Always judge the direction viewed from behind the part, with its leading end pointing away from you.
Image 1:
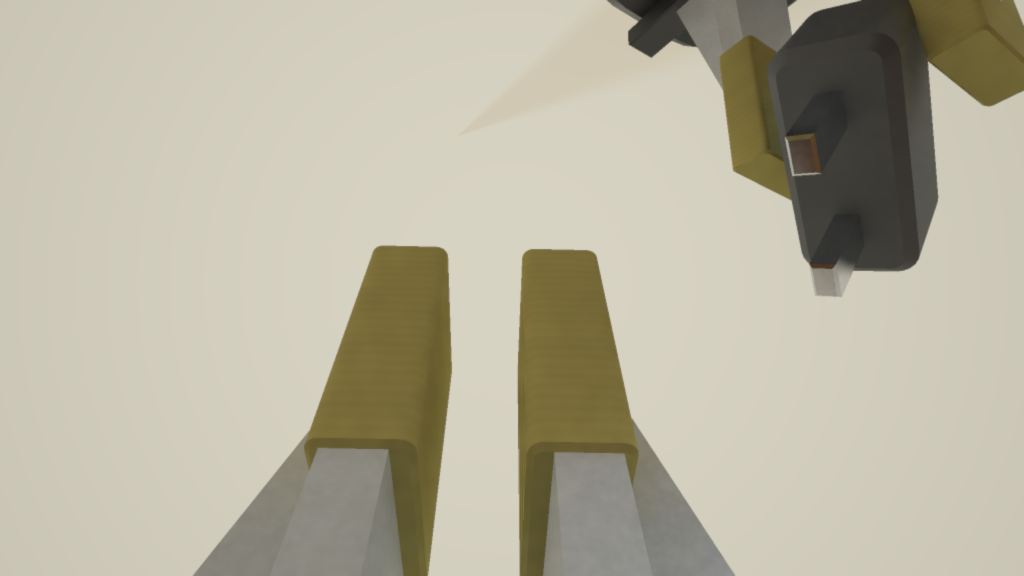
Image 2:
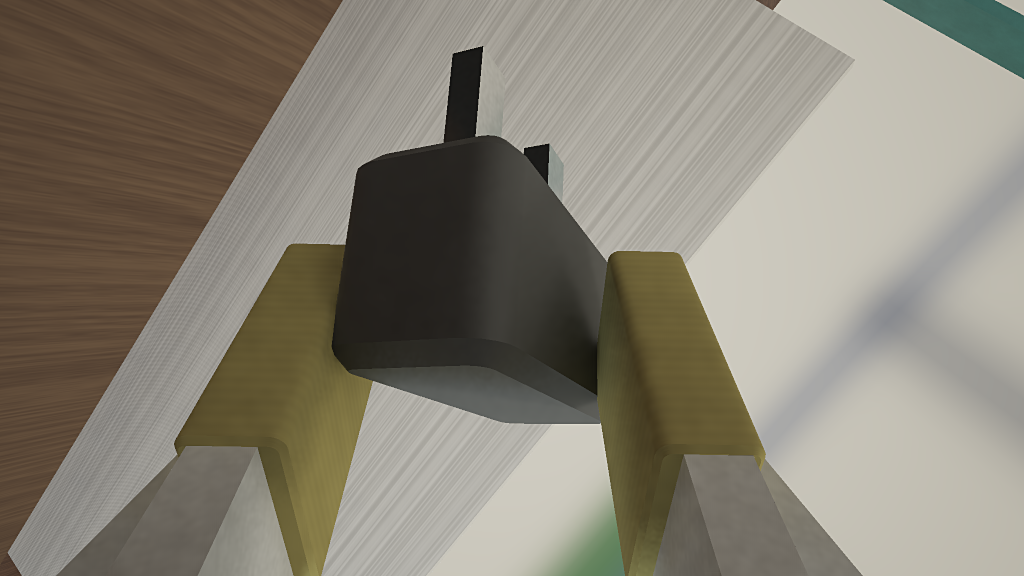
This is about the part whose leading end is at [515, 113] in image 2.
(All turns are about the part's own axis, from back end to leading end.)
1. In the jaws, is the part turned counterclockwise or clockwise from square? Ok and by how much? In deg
Counterclockwise, 24.6°

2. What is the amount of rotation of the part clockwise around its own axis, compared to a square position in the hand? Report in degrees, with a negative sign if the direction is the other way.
-24.6
